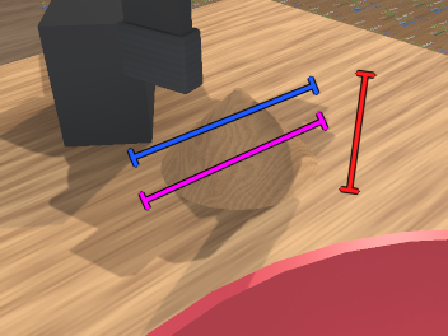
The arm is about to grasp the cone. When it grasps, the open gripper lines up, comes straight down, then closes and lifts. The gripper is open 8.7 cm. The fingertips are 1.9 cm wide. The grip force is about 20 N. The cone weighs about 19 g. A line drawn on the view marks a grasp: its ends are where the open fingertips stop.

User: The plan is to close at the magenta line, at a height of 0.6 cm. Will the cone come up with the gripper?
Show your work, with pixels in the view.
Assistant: Open fingertips: [144, 200] and [322, 121]
Way in: clear.
The fingers overlap it by 2.5 cm from their tips.
They meet a corner or a slope.
That's too steep for friction to hold.
Answer: No
